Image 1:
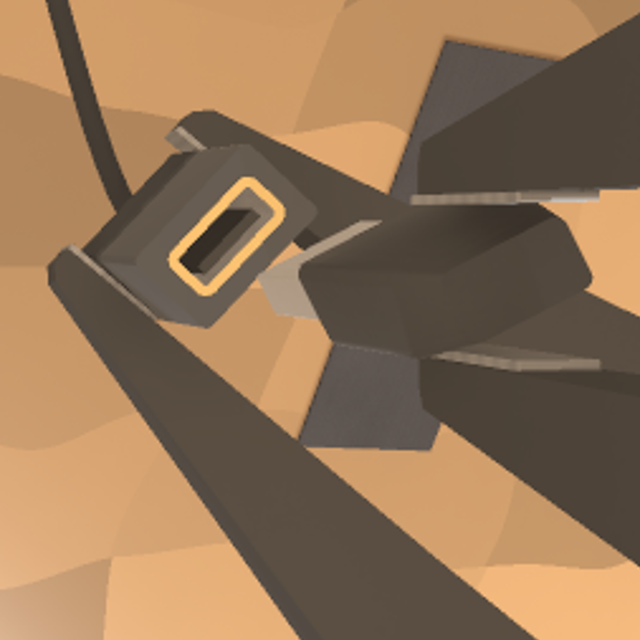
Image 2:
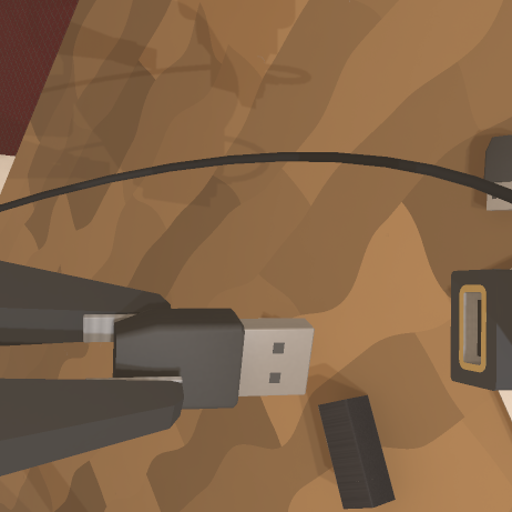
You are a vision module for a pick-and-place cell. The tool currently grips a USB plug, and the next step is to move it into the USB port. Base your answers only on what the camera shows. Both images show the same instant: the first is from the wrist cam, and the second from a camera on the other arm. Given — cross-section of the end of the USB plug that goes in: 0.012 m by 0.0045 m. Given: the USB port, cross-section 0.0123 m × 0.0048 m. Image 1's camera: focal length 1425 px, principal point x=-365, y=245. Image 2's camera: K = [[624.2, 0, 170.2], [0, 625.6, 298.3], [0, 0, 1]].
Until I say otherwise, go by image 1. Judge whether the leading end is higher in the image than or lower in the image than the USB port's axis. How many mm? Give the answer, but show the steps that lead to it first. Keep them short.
Leading end at x=318, y=267, USB port at x=226, y=236
Gap along the axis ≈ 29.8 mm
Pushed straight in, it lands at x=198, y=260
Its miss has a component of 25.1 px toward the bottom of the picture
Scale that way ≈ 8.33 px/mm
Offset = 25.1 / 8.33 = 3.0 mm
Answer: lower, 3.0 mm
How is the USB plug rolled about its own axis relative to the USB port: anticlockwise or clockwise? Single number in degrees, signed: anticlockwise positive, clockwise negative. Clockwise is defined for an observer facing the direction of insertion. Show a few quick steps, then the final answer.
Across its leading end, its midline runs from x=308, y=247 to x=329, y=287
Matched to the USB port, that would run from x=302, y=252 to x=335, y=283
So it's rolled about 19° clockwise
Answer: -19
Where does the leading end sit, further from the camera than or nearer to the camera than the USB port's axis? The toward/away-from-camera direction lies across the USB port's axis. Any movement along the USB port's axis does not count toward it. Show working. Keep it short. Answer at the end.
Image 1: leading end at x=318, y=267, USB port at x=226, y=236
Image 2: leading end at x=305, y=356, USB port at x=472, y=327
Let g be the gap along the axis, d the offset away from image 1's camera, and s the offset downward in image 1
s ≈ 3.0 mm
In image 1 it looks 8.5 mm out along the axis: 0.39 g + 0.92 d - 0.02 s = 8.5
In image 2 it looks 24.9 mm out along the axis: 0.82 g - 0.46 d - 0.34 s = 24.9
Solving: g = 29.8 mm, d = -3.3 mm
Answer: nearer
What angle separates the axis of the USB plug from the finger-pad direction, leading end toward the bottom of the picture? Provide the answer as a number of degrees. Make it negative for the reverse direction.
0
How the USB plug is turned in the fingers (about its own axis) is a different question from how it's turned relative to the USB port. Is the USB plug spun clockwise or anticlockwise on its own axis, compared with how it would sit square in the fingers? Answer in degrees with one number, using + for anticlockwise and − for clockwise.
27
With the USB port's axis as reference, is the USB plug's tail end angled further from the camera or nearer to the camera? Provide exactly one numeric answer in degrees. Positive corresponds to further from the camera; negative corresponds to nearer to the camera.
0
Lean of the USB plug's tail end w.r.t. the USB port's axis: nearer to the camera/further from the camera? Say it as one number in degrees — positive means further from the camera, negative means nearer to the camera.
0
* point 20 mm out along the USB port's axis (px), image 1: x=306, y=237
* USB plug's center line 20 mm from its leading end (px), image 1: x=432, y=274
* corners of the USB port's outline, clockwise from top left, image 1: x=247, y=185, x=276, y=212, x=205, y=287, x=176, y=259
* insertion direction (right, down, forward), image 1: [-0.01, -0.01, 1.00]
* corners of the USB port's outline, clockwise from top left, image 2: x=463, y=291, x=481, y=292, x=481, y=365, x=463, y=362
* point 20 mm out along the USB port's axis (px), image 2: x=363, y=329
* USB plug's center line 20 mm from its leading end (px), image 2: x=186, y=358
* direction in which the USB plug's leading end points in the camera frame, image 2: [0.99, 0.00, 0.16]
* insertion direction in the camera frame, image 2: [0.99, 0.00, 0.16]
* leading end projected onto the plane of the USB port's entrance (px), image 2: x=470, y=353
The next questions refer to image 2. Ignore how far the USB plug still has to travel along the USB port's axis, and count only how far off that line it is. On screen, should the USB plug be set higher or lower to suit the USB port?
higher
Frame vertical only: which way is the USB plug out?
Toward the bottom
